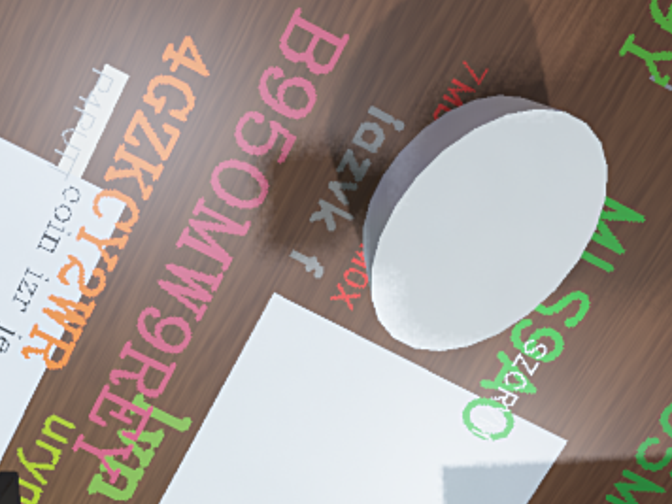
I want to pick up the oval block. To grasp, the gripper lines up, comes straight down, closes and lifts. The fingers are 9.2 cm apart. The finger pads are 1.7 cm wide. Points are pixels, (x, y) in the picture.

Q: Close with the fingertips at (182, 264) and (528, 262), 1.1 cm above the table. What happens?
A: A finger hits the oval block on the way in.
